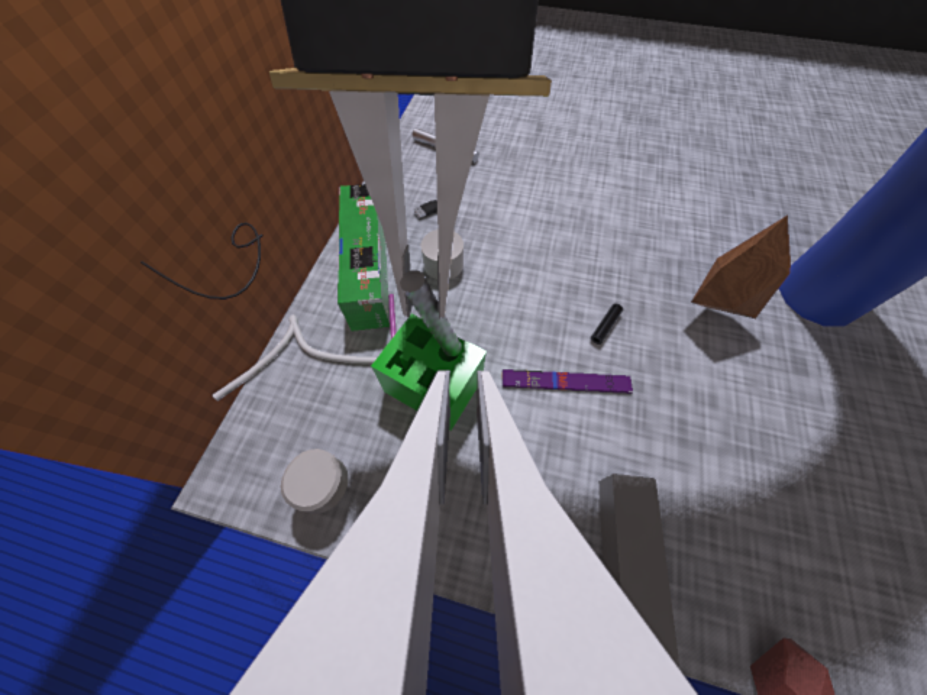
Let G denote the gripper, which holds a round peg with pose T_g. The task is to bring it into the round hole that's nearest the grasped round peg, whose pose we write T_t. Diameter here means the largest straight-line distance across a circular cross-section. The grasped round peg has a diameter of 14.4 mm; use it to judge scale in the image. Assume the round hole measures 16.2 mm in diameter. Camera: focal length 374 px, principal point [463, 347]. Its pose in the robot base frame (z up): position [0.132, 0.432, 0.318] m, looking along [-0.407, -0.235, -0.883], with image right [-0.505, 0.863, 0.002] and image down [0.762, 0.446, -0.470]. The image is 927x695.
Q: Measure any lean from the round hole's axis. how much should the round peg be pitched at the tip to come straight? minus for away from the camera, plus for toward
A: +4°

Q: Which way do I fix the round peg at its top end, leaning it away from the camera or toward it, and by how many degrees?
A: Away from the camera, 4°

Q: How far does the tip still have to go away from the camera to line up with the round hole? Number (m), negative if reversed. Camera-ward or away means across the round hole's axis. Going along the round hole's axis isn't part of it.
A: -0.0015

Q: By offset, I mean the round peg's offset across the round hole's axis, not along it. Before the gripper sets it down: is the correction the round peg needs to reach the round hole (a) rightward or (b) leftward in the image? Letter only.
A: b

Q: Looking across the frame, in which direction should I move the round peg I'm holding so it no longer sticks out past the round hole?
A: To the left.

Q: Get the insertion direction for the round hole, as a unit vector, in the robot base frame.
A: [0.00, 0.00, -1.00]

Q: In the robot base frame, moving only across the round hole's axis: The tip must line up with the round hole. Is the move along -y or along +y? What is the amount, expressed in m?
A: -y, 0.0019 m

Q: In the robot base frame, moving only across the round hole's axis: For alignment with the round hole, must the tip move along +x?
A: Yes

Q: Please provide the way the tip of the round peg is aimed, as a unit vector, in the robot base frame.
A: [-0.17, 0.14, -0.97]

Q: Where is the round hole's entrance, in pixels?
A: [448, 352]

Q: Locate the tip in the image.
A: [452, 347]

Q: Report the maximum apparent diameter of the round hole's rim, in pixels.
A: 20 px

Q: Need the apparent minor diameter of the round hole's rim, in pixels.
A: 18 px

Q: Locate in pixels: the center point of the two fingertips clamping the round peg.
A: [425, 311]

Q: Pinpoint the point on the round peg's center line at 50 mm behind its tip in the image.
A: [434, 318]

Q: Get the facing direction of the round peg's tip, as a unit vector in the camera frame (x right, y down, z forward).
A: [0.21, 0.39, 0.90]

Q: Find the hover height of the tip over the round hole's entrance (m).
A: 0.0044 m

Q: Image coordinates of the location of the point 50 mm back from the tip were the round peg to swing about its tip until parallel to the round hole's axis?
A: [450, 312]

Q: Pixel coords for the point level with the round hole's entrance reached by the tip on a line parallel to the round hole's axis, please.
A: [452, 350]
